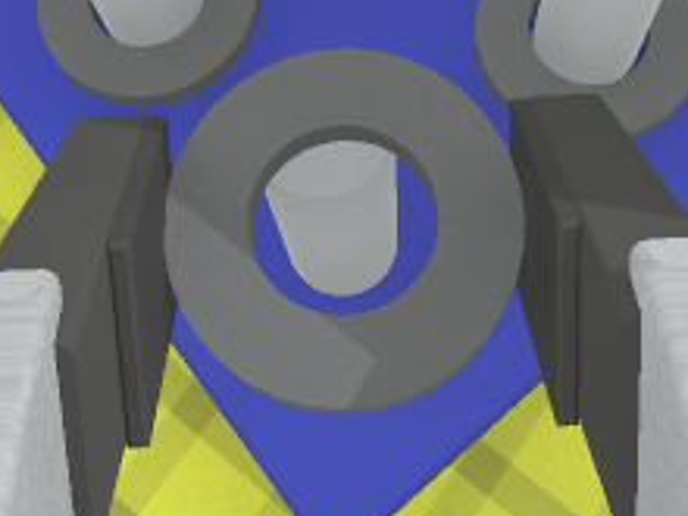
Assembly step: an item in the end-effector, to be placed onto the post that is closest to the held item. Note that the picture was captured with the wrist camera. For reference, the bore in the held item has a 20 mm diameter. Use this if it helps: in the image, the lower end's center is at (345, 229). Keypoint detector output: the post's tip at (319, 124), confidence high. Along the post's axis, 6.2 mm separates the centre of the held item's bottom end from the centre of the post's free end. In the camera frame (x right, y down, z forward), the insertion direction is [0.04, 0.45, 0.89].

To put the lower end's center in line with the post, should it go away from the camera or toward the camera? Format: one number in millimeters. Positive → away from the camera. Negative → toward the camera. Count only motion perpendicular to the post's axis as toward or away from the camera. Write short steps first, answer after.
Lower end at (345, 229), post at (319, 124)
Gap along the axis ≈ 6.2 mm
Pushed straight on, it lands at (347, 243)
Its miss has a component of 122.1 px toward the camera
Scale that way ≈ 8.47 px/mm
Offset = 122.1 / 8.47 = 14.4 mm
Answer: 14.4
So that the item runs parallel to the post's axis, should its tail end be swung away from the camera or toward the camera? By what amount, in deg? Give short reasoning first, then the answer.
Lower end at (345, 229)
10 mm back along its center line: (341, 206)
If it were straight, that would be at (341, 206)
The difference has a component of 0.0 px away from the camera
At about 9.74 px/mm, that's 0.0 / 9.74 = 0.0 mm
Its tail end leans asin(0.0 / 10) = 0° that way
Answer: 0°
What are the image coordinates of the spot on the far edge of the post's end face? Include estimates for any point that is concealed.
(306, 55)
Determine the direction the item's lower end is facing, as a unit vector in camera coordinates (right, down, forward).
[0.04, 0.45, 0.89]
